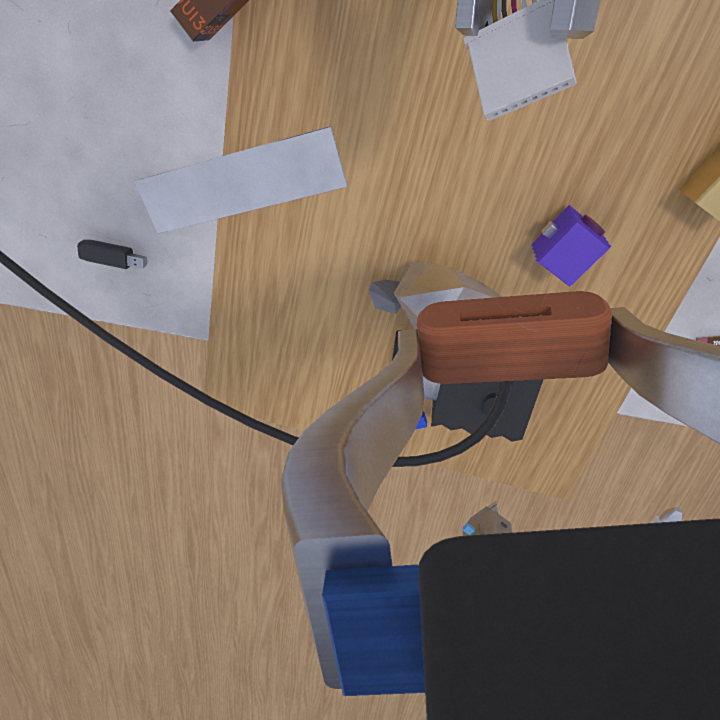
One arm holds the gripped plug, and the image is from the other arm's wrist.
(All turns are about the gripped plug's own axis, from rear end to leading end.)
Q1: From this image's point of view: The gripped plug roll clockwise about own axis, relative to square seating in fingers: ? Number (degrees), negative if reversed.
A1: 11
